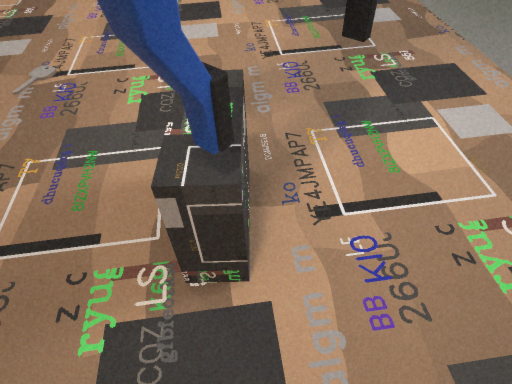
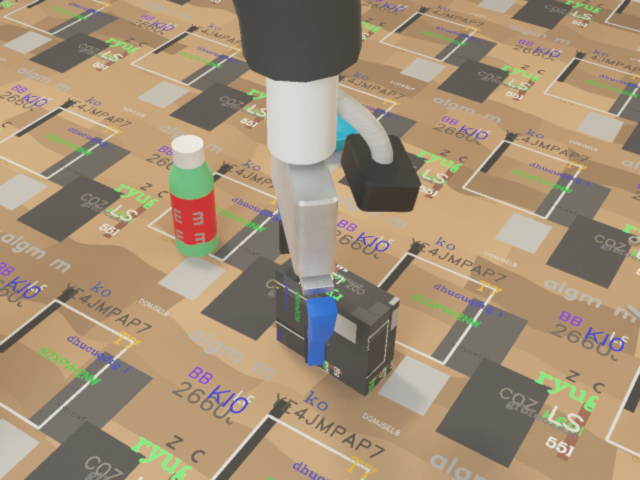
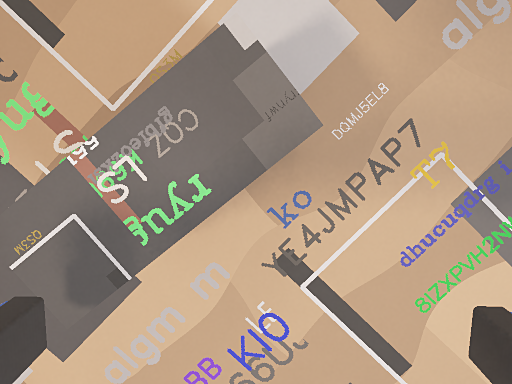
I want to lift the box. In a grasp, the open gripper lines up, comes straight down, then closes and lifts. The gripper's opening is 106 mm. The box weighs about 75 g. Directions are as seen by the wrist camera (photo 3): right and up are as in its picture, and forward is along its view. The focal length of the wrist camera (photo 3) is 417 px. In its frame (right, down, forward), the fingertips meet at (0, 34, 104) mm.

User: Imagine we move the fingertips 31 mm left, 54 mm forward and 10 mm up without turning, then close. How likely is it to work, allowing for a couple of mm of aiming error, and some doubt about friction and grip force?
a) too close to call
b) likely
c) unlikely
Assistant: c
